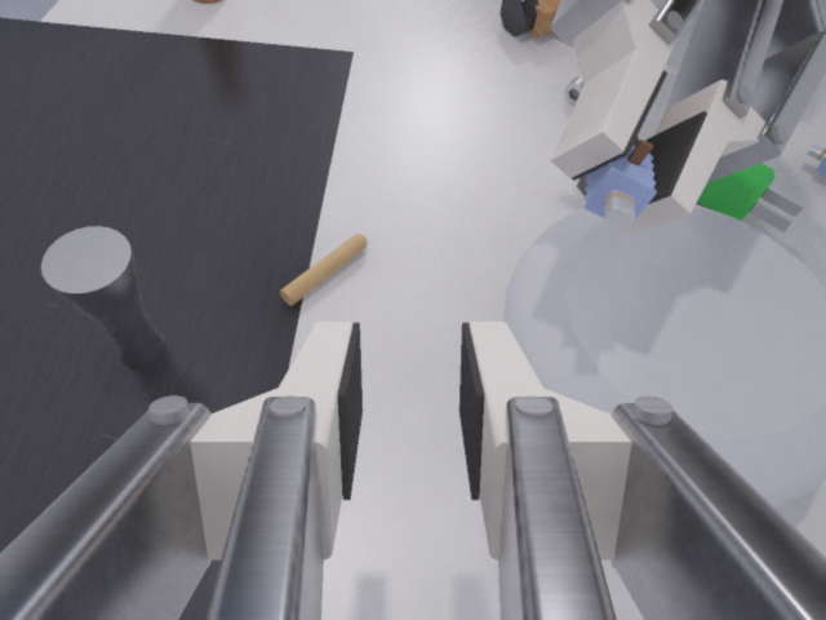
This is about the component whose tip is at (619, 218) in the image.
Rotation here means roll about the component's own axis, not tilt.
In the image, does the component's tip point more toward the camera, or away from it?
toward
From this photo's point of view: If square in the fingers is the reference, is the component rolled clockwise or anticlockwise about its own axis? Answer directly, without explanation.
anticlockwise
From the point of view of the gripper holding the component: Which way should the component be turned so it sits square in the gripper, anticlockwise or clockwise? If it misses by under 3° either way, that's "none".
anticlockwise
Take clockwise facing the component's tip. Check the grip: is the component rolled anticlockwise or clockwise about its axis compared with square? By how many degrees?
17° anticlockwise
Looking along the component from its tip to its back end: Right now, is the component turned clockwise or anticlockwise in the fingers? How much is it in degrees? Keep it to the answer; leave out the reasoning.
17° anticlockwise
